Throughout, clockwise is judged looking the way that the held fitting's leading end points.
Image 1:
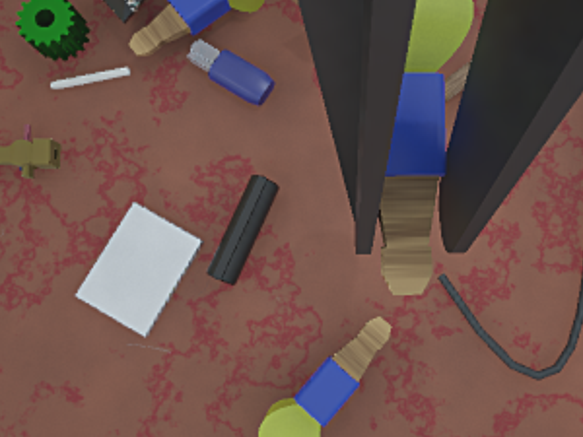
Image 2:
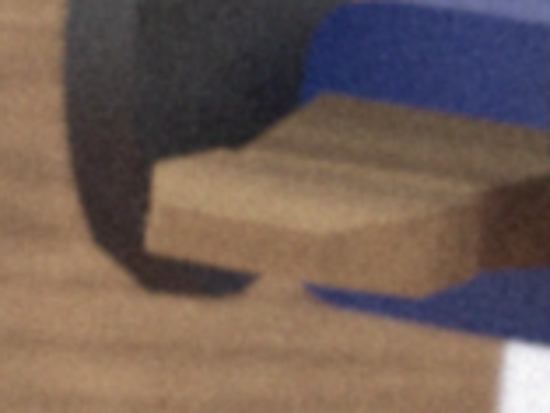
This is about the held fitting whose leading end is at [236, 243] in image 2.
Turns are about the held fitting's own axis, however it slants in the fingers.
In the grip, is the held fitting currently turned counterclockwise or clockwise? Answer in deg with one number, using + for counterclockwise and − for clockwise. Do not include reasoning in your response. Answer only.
6.0
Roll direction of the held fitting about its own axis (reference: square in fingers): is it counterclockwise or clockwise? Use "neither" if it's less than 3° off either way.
Counterclockwise
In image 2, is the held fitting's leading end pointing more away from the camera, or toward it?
Toward
